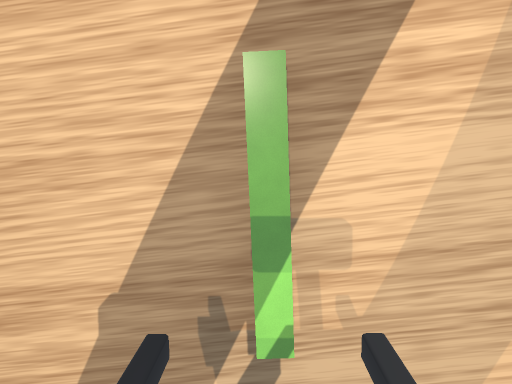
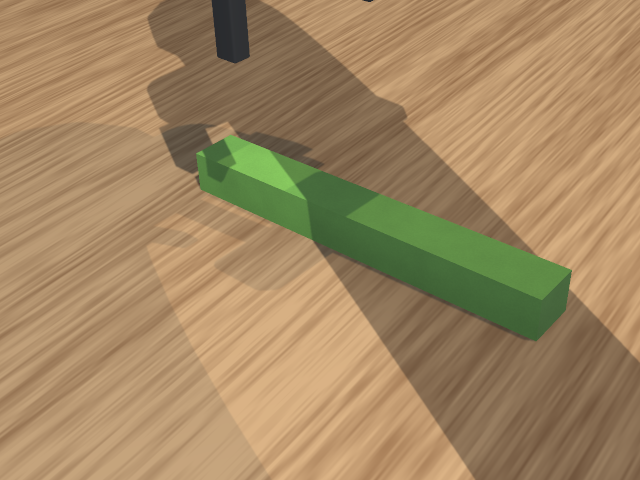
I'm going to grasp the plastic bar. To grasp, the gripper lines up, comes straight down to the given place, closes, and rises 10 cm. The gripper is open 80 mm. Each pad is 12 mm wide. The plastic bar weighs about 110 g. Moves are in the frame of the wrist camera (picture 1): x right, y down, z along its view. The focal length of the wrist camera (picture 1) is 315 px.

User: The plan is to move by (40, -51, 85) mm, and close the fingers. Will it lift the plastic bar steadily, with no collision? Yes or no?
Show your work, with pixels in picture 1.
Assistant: Open fingertips: (261, 212) and (378, 211)
Their height above the table: 9 mm
Way in: a finger hits the plastic bar at (259, 208).
Answer: No
